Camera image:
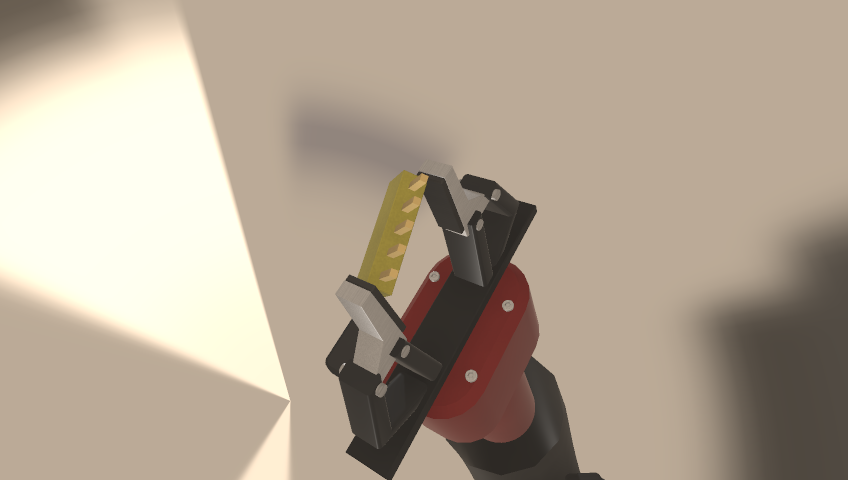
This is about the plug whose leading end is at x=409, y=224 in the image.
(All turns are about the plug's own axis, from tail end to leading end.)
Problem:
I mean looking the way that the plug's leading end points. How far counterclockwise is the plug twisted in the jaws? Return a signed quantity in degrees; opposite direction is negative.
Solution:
-15

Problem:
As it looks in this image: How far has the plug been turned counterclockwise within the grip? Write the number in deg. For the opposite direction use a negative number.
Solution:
15

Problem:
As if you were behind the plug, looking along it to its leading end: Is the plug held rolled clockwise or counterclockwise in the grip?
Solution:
clockwise

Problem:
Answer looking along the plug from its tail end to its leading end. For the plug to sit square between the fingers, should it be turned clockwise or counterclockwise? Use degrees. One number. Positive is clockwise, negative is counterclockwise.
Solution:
-15
